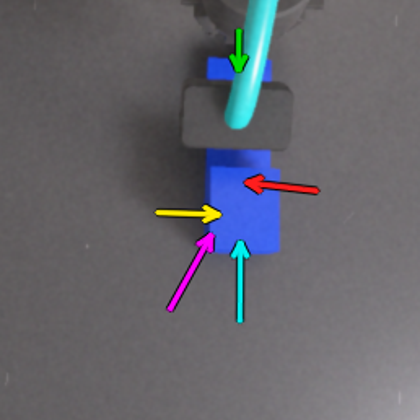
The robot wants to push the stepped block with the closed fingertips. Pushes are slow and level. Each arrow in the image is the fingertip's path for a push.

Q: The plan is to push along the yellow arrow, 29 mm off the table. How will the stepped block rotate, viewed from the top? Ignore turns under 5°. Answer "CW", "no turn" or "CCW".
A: CCW
